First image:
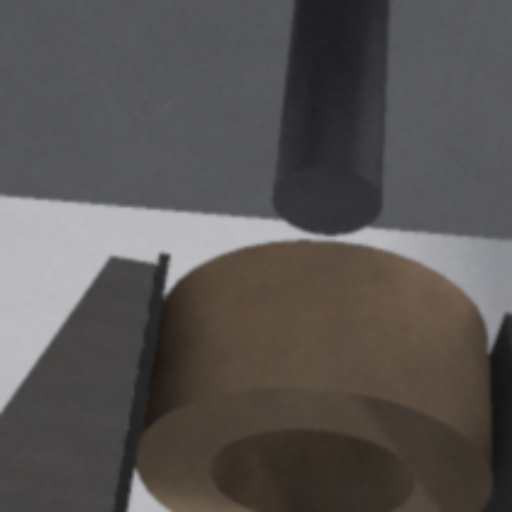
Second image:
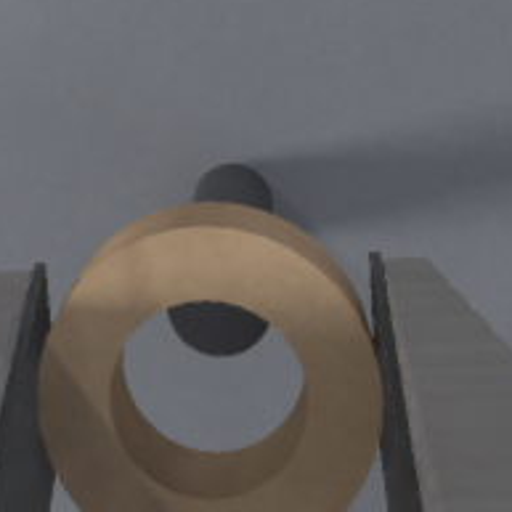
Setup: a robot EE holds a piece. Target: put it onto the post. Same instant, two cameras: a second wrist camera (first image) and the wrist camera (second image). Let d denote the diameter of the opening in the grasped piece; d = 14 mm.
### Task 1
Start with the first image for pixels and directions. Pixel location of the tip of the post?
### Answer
(326, 202)
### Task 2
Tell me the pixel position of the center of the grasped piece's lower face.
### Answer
(322, 335)
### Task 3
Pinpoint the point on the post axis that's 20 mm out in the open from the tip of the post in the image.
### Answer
(310, 421)
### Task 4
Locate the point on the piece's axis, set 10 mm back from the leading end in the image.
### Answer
(313, 459)
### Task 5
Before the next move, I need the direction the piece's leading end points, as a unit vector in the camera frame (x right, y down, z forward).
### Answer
[0.08, -0.74, 0.66]
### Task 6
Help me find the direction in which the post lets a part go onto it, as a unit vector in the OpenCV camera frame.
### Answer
[0.08, -0.74, 0.67]
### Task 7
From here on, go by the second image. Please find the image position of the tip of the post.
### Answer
(219, 303)
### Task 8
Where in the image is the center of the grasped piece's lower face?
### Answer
(213, 360)
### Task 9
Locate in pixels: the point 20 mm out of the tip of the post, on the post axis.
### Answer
(212, 361)
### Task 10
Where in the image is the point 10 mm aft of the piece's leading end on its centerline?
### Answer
(209, 394)
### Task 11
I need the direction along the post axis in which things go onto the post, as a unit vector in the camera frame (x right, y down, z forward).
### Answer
[0.11, 0.02, 0.99]
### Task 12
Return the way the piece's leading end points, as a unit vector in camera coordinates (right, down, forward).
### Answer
[0.11, 0.02, 0.99]
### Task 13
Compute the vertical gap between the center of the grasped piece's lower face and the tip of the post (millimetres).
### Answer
13.6
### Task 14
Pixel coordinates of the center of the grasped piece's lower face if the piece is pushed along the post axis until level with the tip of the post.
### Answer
(218, 320)
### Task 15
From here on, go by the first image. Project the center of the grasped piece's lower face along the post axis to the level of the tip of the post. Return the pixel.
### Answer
(332, 192)
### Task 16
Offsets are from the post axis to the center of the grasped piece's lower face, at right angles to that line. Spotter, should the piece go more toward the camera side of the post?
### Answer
No
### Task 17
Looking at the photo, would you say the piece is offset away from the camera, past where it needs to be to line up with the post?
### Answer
No
